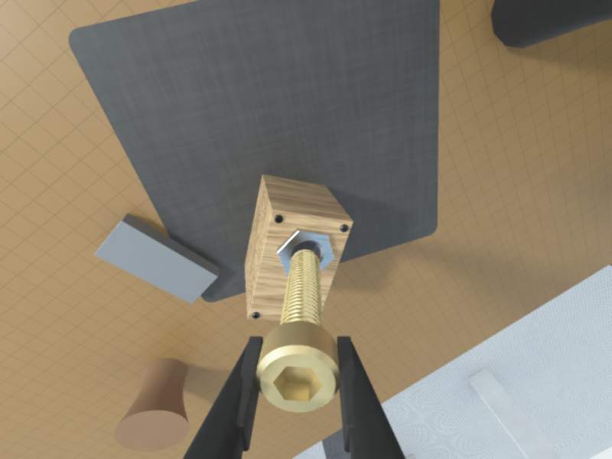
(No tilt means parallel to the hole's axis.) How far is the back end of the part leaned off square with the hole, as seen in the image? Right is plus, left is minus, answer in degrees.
-10°
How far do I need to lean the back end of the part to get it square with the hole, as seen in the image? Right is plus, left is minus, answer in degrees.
10°
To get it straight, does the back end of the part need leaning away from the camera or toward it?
Away from the camera
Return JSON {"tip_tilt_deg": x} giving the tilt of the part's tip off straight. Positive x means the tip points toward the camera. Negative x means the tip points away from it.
{"tip_tilt_deg": -13}
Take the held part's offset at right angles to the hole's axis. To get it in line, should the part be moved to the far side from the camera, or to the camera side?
To the camera side, 2.2 mm.
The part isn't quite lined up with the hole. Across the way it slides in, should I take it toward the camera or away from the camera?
toward
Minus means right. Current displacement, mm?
2.4 mm
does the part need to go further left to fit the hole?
no
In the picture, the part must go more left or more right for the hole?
More right
